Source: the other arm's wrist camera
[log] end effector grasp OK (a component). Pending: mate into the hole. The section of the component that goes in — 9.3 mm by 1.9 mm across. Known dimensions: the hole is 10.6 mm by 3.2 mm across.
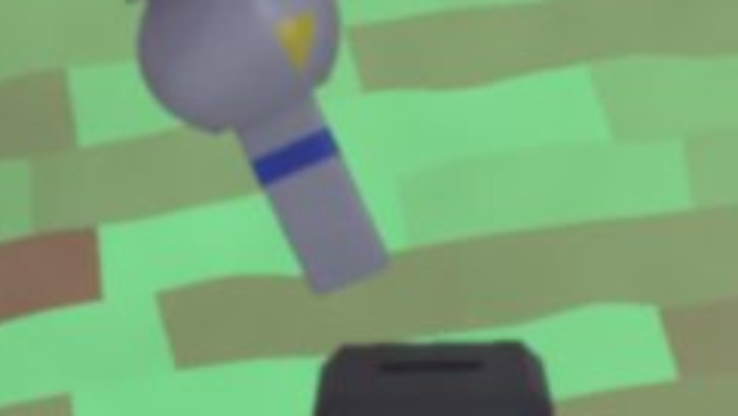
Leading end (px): (354, 281)
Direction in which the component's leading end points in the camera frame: [0.40, 0.86, 0.31]
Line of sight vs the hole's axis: 71°
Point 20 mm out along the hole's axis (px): (425, 165)
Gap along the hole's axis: 6 mm
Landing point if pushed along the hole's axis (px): (356, 338)
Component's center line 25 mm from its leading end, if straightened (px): (346, 39)
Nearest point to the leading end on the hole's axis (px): (428, 306)
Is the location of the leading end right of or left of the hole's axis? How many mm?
Left, 7 mm
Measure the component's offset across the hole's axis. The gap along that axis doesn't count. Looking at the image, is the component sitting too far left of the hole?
Yes
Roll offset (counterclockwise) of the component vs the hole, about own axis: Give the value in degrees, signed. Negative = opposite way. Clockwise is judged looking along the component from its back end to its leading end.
-13
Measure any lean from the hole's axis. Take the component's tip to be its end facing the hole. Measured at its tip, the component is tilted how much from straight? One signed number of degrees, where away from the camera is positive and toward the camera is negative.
-5°
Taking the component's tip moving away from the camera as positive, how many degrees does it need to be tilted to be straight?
5°
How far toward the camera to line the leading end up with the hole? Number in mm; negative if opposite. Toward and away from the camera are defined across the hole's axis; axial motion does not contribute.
10
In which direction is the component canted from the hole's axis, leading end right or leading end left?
Right
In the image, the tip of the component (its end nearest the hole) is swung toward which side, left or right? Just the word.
right
